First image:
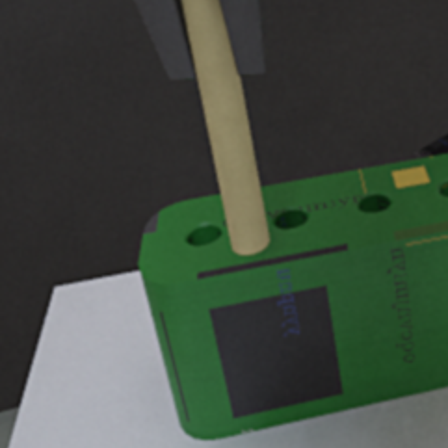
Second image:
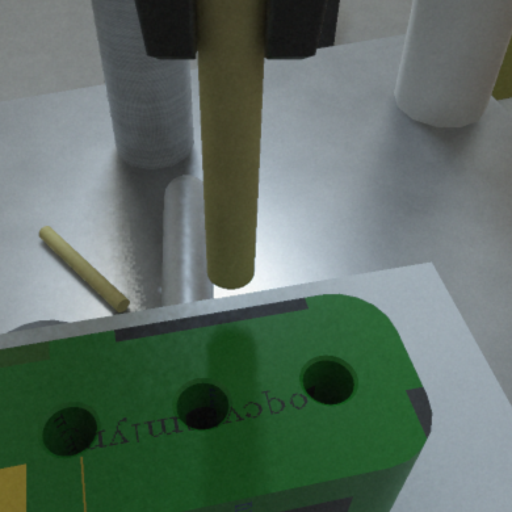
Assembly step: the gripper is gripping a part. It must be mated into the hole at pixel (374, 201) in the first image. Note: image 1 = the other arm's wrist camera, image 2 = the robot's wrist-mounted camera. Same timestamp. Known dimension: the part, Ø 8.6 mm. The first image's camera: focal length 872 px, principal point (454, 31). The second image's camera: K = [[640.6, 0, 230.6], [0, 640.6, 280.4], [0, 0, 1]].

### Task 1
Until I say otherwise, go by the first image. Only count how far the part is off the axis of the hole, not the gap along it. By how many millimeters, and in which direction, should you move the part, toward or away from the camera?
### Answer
20.2 mm away from the camera
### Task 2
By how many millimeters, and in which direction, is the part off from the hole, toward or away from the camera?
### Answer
20.2 mm toward the camera
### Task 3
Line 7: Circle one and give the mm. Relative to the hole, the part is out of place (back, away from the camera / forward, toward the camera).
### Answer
Forward, toward the camera, 20.2 mm
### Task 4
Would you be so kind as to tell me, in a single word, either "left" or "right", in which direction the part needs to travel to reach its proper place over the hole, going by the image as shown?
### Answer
right
